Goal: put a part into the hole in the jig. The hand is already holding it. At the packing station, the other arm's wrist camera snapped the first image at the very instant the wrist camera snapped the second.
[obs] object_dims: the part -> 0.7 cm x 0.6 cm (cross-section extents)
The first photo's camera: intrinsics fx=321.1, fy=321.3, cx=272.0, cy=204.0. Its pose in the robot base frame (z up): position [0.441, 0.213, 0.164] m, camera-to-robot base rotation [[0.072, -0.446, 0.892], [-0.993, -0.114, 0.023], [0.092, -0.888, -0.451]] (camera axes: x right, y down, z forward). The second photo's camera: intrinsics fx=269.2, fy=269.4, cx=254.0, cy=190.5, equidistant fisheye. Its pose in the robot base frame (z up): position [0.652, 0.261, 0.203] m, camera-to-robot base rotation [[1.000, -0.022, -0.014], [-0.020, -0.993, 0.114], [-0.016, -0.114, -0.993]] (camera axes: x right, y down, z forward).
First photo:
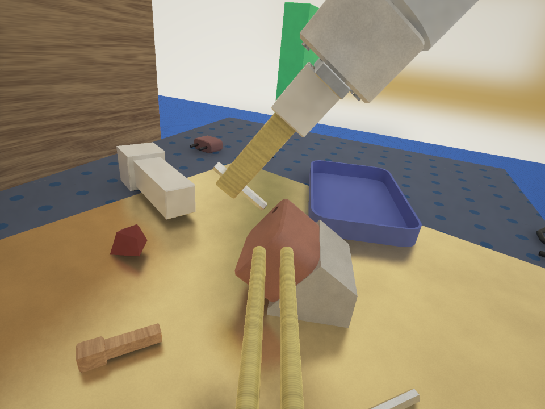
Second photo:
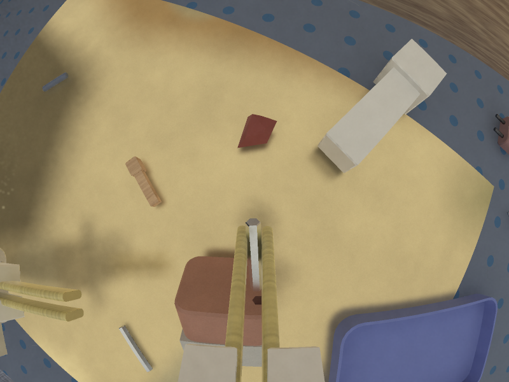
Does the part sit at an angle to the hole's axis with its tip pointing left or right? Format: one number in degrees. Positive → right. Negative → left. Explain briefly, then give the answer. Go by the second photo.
Tip at x=256, y=287
30 mm back along its center line: x=254, y=248
If it were straight, that would be at x=258, y=246
The difference has a component of 3.4 px left
At about 2.09 px/mm, that's 3.4 / 2.09 = 1.6 mm
Its tail end leans asin(1.6 / 30) = 3° that way, so its tip points right
=> +3
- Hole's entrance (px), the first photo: x=275, y=209
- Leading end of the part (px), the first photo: x=264, y=207
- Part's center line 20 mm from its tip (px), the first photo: x=243, y=189
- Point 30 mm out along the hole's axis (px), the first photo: x=243, y=183
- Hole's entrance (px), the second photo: x=258, y=300
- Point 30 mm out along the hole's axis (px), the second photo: x=260, y=262
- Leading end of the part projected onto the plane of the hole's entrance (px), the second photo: x=256, y=295
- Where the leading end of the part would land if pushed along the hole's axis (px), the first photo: x=272, y=213

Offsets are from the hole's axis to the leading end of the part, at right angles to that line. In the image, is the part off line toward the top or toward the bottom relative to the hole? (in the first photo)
Toward the bottom

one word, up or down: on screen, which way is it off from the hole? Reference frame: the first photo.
down

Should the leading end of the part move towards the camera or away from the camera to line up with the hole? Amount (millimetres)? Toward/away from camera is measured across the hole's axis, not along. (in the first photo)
0.3 mm towards

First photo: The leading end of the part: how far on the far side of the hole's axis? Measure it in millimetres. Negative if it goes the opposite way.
+0.3
